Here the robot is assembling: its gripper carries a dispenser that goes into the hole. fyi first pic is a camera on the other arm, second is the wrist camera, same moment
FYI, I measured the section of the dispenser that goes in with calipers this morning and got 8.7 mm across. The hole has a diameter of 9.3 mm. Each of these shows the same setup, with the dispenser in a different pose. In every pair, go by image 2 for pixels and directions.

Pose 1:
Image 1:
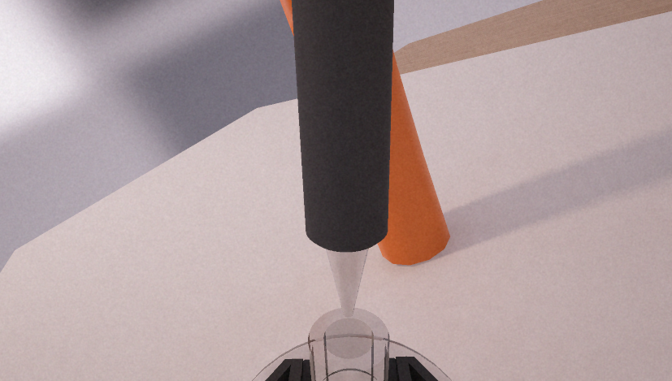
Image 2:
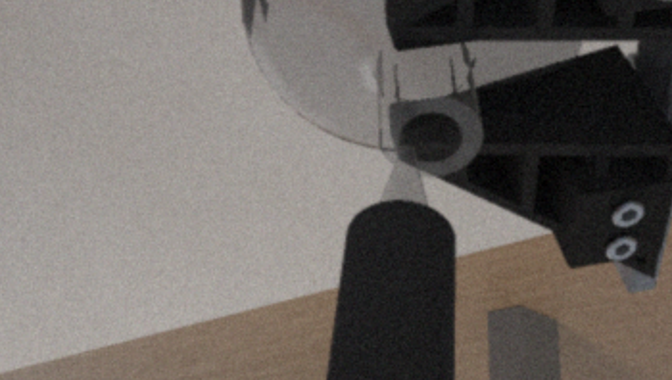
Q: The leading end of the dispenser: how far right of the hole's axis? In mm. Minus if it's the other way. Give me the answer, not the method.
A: -3.4
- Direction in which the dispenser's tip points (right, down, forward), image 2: [0.07, -0.66, 0.75]

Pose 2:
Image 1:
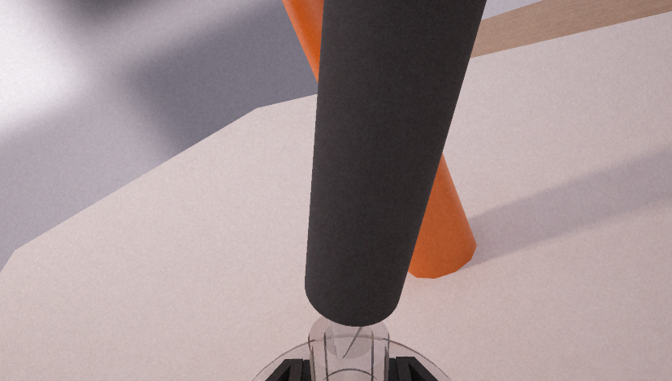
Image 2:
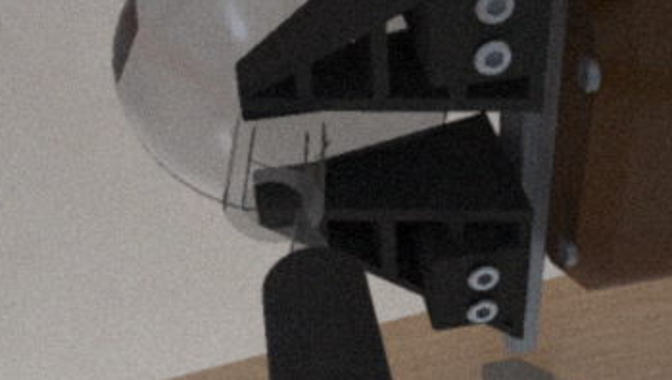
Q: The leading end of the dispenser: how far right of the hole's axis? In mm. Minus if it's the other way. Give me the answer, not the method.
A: 4.4
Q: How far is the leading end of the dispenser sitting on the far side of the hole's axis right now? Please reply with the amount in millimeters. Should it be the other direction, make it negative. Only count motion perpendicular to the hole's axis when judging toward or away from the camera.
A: 0.8
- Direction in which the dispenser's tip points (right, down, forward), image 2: [-0.17, -0.51, 0.85]
